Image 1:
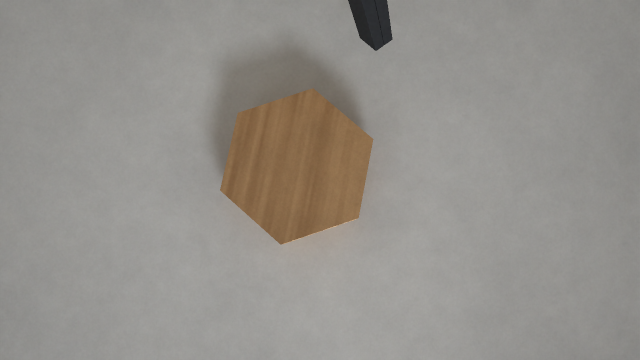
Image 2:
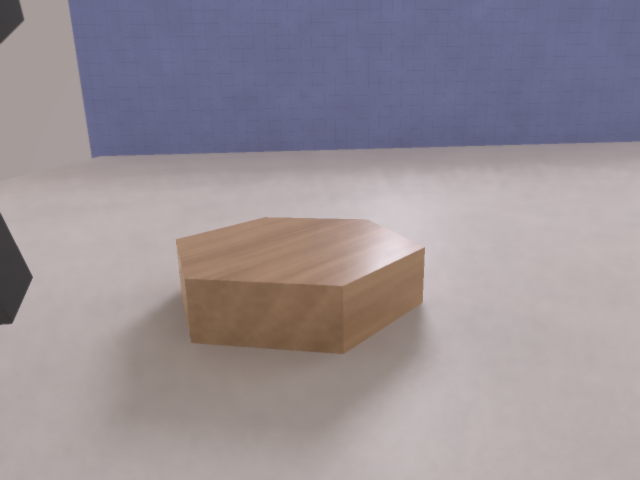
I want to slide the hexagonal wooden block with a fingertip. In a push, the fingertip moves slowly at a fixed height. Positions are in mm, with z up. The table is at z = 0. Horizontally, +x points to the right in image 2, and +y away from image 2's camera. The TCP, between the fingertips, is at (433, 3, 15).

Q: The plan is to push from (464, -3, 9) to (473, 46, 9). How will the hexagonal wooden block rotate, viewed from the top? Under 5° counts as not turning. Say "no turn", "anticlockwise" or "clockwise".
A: clockwise
